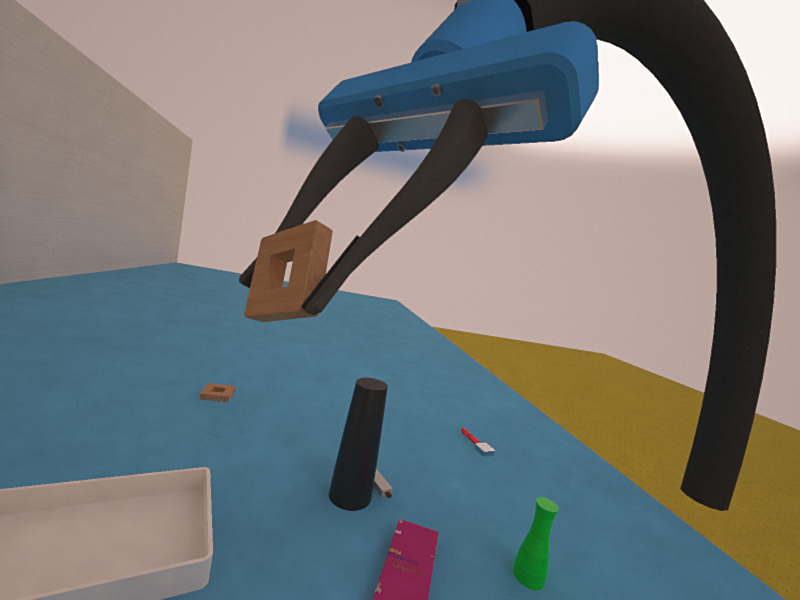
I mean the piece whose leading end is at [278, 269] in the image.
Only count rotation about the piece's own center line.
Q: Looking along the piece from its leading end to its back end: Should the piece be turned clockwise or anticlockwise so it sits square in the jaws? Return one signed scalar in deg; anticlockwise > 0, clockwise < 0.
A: -19
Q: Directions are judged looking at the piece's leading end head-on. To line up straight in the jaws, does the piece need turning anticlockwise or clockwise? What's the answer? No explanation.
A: Clockwise
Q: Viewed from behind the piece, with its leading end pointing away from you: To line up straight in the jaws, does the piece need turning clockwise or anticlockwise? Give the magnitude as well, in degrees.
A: Anticlockwise, 19 degrees
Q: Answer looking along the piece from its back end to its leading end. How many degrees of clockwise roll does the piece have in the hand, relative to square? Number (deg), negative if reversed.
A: 19
